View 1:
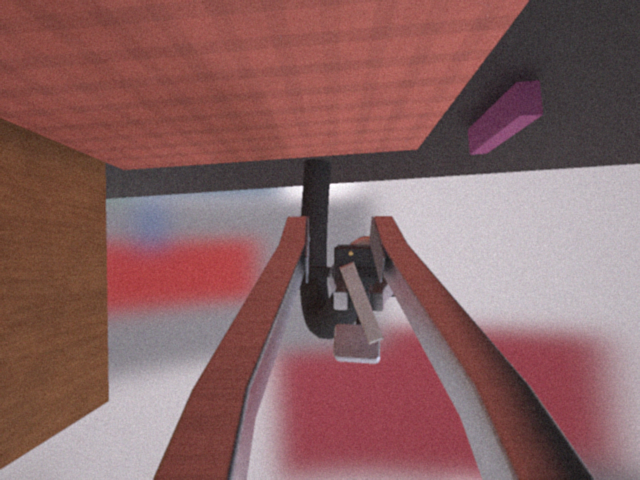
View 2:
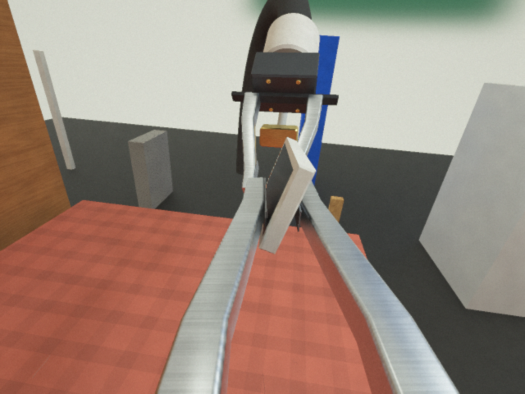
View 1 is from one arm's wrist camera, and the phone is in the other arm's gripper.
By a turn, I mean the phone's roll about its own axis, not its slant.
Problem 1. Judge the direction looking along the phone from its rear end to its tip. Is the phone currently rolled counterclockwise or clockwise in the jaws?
Clockwise

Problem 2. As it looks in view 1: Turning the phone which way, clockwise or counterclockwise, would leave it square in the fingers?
Clockwise

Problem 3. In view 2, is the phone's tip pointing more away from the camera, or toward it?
Away
